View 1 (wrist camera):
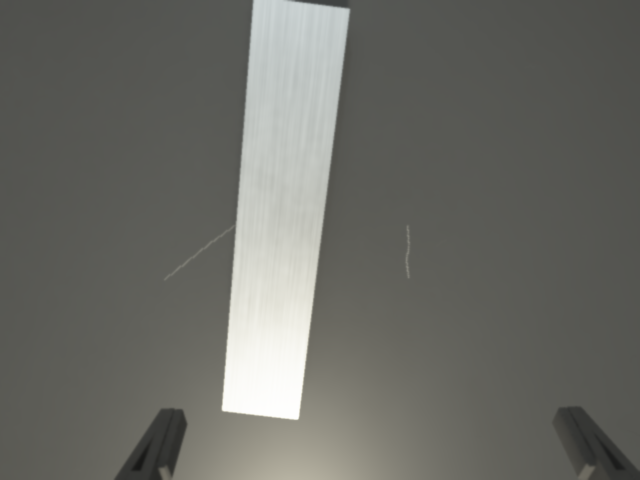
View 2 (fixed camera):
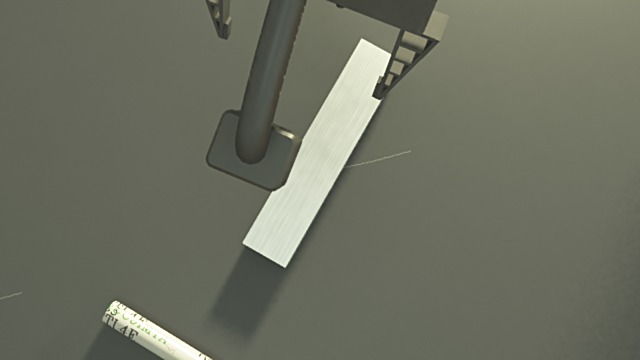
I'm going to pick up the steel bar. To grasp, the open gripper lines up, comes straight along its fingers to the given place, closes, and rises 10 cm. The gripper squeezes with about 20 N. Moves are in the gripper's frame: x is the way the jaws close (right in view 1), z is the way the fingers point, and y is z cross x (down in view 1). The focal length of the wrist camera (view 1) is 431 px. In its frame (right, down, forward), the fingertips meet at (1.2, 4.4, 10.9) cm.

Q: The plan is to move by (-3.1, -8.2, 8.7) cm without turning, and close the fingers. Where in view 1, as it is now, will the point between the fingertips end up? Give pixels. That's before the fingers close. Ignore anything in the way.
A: (256, 9)

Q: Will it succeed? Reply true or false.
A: false

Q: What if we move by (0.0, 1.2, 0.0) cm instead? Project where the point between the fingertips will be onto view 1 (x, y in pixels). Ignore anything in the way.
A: (366, 442)

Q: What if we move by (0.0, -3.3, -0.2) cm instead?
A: (376, 329)

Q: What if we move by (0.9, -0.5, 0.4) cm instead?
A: (403, 387)

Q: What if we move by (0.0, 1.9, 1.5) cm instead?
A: (361, 407)
